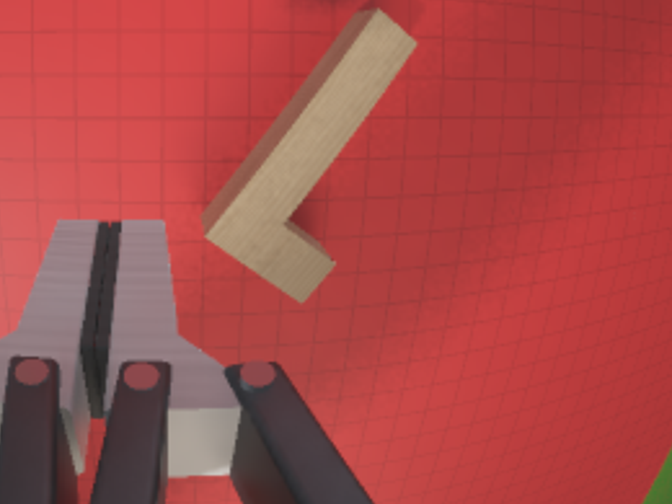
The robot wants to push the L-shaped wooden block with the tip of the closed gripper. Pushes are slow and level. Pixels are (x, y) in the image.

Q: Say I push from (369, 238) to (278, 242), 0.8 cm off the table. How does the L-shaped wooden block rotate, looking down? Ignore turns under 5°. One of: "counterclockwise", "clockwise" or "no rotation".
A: clockwise
